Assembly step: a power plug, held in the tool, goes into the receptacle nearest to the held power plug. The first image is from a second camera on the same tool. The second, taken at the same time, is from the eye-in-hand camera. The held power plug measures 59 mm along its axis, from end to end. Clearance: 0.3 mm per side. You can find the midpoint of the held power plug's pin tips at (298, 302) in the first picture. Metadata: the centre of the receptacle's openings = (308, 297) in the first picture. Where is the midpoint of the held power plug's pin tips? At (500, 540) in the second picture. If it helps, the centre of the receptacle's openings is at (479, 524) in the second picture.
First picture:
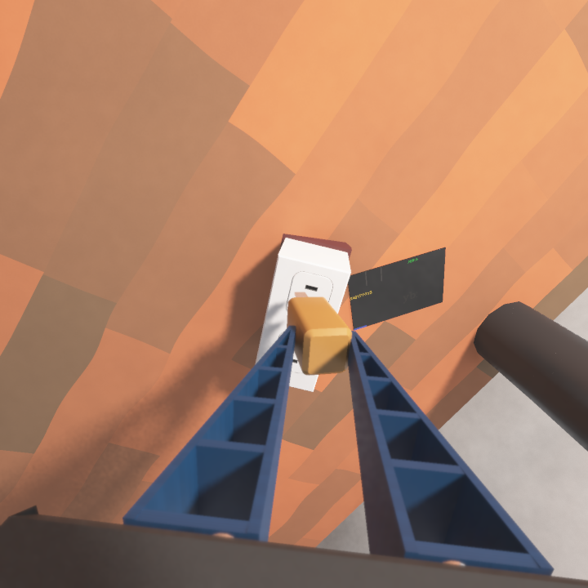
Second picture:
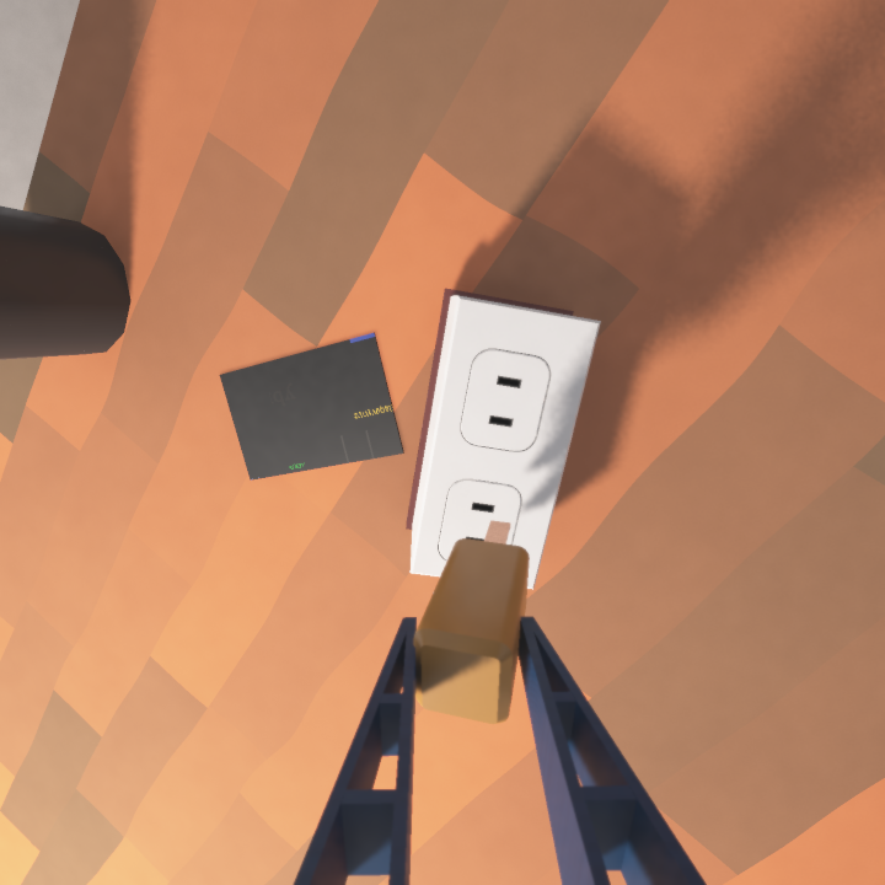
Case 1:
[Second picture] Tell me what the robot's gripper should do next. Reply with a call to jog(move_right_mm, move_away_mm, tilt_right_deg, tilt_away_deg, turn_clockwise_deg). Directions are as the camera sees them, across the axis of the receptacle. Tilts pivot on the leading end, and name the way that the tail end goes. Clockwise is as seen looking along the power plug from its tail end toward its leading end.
jog(-5.1, -2.1, 17, 0, 9)
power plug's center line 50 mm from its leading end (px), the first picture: (322, 344)
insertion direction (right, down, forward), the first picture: [0.09, -0.41, 0.91]
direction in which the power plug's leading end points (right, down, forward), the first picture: [-0.20, -0.35, 0.92]
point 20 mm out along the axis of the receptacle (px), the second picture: (486, 553)
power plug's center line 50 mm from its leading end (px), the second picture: (468, 654)
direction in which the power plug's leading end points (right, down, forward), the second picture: [0.25, -0.34, 0.91]
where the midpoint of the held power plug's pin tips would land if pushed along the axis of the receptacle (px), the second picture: (495, 526)
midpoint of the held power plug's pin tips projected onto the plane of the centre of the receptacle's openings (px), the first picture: (300, 295)
